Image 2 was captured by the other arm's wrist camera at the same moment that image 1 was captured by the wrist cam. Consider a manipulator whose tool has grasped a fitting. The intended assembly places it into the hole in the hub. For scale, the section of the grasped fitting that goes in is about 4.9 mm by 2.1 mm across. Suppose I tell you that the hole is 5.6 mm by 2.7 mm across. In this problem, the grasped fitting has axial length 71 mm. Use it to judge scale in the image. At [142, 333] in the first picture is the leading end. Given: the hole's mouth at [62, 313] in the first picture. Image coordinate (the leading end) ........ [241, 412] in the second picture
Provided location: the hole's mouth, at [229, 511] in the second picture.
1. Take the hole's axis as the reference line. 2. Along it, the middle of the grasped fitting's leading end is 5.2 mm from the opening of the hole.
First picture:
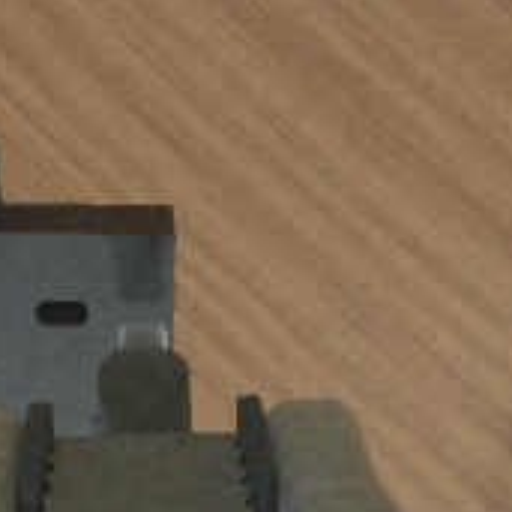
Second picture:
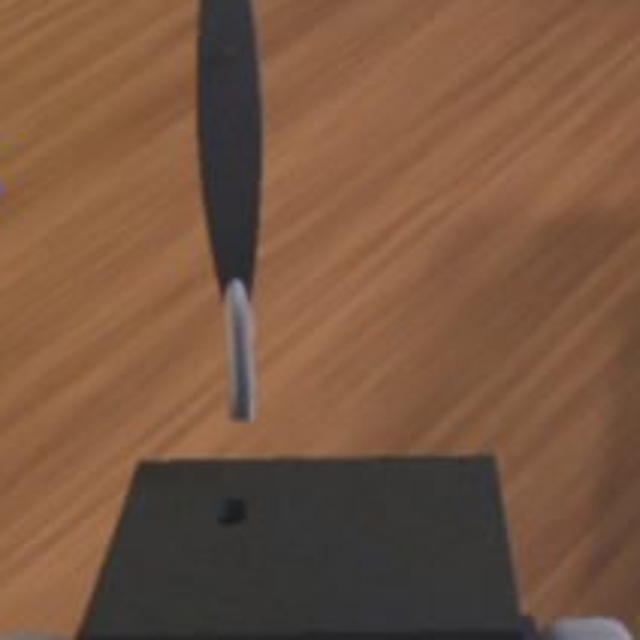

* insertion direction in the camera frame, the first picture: [-0.02, -0.12, 0.99]
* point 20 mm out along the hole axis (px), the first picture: [54, 366]
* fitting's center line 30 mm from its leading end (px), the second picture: [227, 40]
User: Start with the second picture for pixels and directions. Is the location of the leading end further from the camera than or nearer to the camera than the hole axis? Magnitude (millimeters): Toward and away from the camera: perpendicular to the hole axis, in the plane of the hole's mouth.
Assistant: further, 8.2 mm
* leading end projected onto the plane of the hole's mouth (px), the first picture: [141, 320]
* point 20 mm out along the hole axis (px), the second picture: [218, 259]
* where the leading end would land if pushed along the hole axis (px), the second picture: [243, 472]
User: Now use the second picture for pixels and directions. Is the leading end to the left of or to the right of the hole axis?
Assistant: right
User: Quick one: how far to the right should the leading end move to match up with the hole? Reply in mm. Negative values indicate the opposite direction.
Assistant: -1.3
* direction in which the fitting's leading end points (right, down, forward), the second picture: [0.02, 0.97, 0.25]
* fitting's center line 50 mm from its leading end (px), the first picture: [147, 503]
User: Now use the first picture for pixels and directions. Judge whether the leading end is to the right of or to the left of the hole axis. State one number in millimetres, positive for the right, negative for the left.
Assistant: 8.2
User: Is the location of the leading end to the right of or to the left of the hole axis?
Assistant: right
